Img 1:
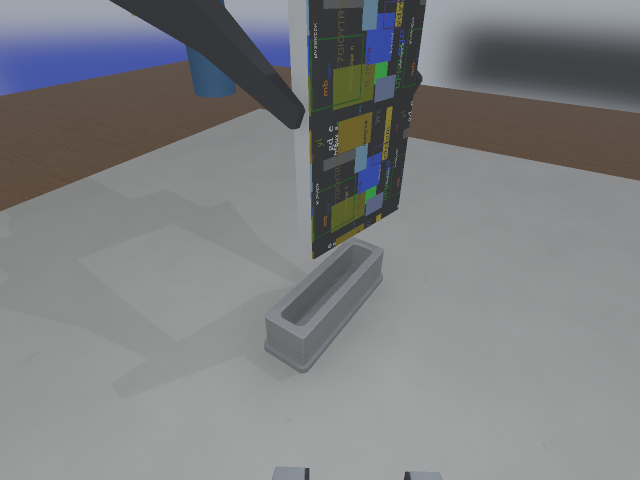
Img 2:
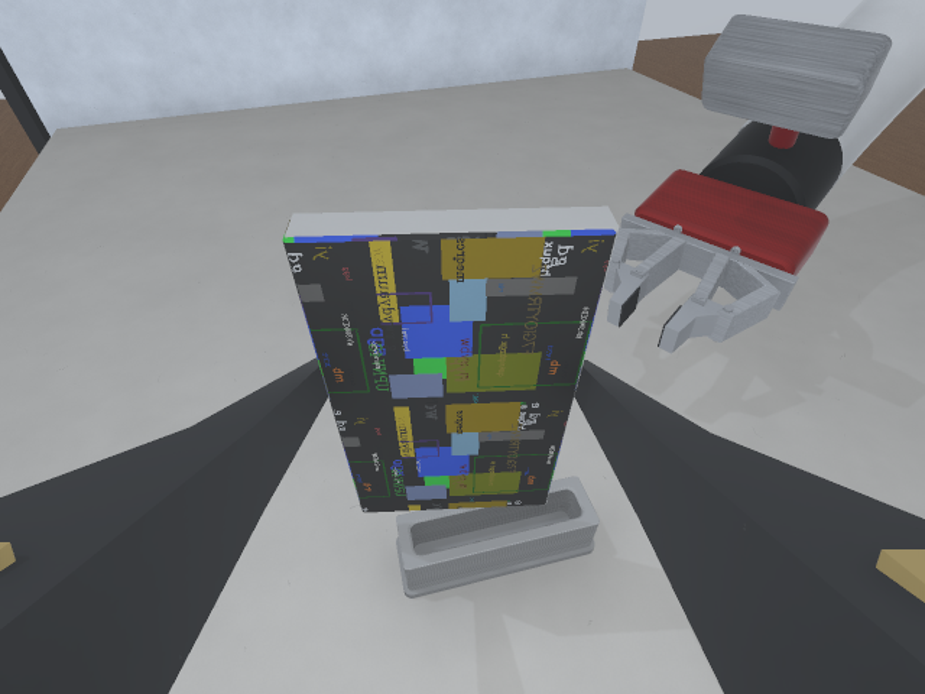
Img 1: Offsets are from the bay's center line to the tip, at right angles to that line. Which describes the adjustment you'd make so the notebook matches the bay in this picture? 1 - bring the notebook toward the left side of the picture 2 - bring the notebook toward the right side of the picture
1
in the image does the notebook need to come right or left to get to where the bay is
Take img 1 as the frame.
left
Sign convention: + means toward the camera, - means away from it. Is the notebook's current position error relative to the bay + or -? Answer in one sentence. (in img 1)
The error is -.
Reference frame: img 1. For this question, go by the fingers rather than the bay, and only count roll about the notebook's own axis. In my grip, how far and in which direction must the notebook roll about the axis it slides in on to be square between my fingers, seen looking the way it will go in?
3° clockwise
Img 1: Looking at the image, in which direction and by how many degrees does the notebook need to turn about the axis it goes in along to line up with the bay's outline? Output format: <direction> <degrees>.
counterclockwise 11
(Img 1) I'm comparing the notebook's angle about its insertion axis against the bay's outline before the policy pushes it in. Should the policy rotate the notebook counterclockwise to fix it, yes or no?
Yes.
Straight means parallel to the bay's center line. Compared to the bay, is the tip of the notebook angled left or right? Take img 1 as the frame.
Right.
